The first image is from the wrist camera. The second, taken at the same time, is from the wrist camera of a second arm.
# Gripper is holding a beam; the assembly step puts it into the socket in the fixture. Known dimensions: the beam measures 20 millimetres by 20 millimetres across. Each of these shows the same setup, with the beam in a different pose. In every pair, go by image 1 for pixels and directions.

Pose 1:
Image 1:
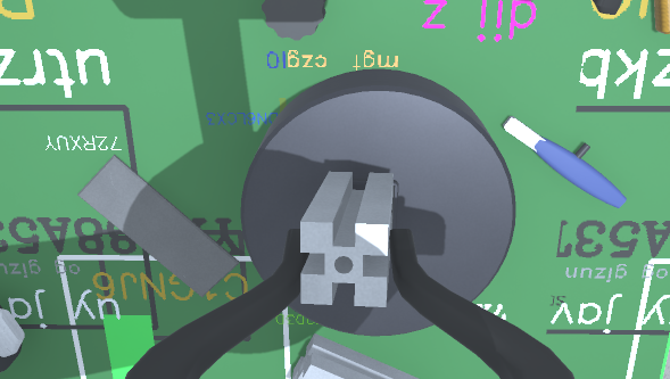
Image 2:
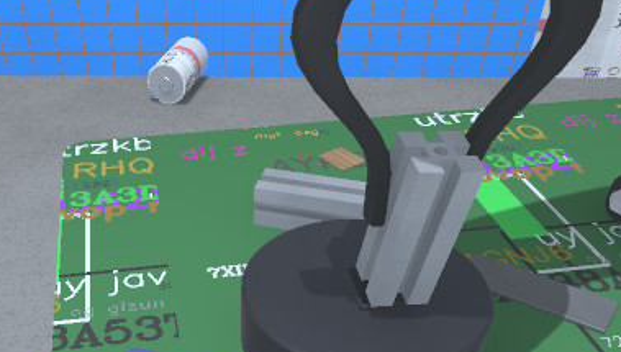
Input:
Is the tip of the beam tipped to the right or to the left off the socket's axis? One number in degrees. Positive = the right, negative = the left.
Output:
4

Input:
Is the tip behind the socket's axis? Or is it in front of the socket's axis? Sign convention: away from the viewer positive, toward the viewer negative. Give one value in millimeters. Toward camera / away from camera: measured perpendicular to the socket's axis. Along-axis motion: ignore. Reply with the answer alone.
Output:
-5.9

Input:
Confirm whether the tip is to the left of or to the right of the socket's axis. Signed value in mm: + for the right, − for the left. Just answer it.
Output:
0.1

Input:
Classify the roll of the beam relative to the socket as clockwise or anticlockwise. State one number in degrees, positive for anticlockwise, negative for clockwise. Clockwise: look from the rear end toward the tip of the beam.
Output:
1

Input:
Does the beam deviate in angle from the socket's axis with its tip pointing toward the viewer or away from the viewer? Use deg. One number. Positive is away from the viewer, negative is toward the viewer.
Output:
8

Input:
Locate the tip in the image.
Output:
[360, 203]

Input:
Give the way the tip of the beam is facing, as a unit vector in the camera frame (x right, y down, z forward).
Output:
[0.09, -0.23, 0.97]

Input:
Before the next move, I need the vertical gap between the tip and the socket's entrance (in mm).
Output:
4.0

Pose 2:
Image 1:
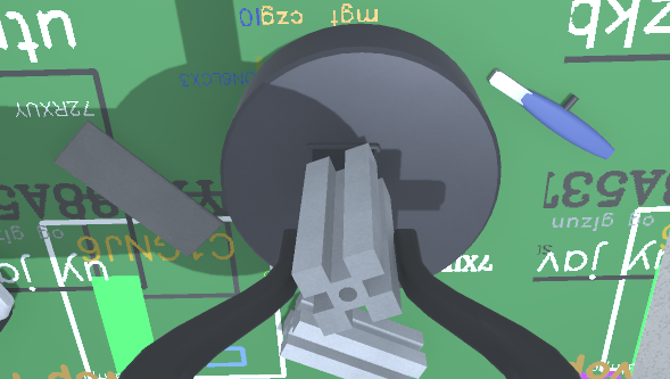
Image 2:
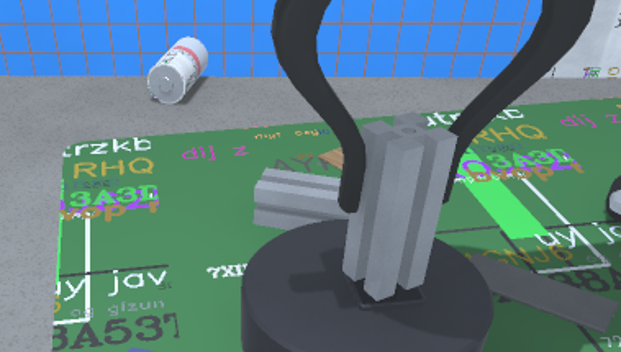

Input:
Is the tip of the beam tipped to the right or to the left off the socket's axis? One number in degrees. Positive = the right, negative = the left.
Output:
0

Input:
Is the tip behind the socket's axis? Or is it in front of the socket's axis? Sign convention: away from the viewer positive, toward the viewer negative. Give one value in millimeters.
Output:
-2.1

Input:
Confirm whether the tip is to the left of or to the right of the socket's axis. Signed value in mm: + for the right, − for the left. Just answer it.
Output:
2.0

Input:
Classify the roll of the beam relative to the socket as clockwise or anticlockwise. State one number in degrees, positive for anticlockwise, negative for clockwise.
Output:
21

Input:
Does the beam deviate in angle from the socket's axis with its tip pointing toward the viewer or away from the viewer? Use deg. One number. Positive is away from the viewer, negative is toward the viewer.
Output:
0

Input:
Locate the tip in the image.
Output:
[349, 180]

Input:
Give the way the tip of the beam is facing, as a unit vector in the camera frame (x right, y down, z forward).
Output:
[0.00, -0.49, 0.87]

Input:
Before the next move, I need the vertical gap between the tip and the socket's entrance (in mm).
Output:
4.5

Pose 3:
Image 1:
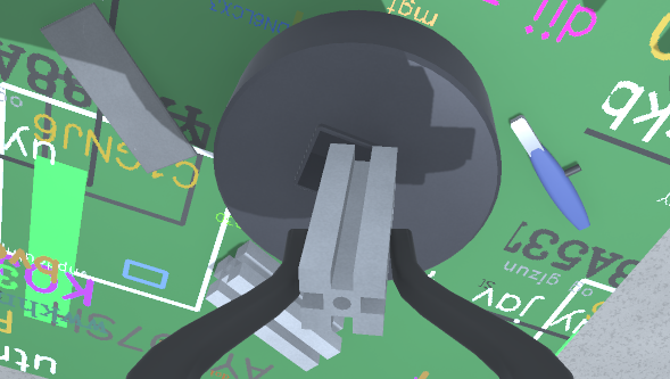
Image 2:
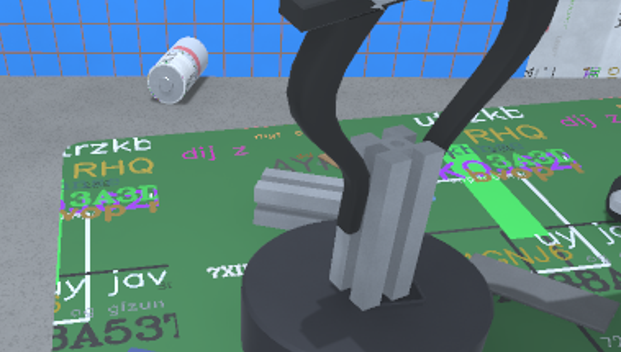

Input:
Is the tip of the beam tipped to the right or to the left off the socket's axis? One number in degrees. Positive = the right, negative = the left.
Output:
2

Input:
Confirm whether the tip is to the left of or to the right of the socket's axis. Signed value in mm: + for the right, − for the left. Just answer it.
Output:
6.9

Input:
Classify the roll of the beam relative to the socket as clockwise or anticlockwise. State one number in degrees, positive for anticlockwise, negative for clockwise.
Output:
21

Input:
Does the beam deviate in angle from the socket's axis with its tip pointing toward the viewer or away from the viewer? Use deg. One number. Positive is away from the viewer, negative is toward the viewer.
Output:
0

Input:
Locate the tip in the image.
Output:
[363, 173]

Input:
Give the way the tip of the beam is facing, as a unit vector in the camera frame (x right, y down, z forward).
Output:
[0.11, -0.57, 0.81]

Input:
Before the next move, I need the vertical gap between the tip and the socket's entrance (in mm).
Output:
0.5

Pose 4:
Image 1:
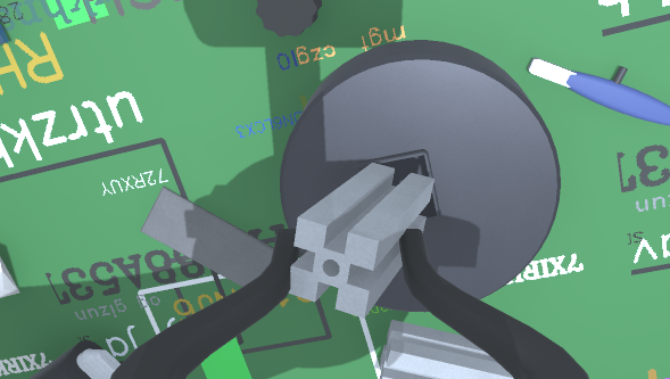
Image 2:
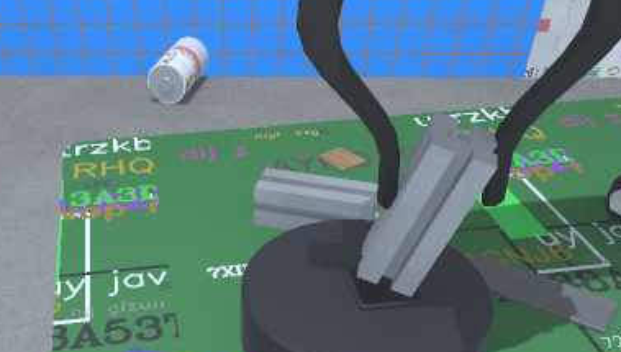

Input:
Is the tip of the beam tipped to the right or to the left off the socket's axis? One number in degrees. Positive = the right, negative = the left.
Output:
15

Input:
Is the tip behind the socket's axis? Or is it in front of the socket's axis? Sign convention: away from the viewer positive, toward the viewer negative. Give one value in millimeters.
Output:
0.2

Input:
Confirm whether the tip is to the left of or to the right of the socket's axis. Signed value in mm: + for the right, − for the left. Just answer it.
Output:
-0.1

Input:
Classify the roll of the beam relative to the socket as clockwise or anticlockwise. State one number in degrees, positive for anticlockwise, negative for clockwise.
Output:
-22

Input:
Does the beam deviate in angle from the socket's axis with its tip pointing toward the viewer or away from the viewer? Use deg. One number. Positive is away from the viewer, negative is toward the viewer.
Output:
6

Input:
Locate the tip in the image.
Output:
[397, 200]

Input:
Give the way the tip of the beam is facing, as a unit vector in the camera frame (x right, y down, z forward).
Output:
[0.35, -0.26, 0.90]

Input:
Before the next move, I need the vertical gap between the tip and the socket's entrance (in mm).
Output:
6.3
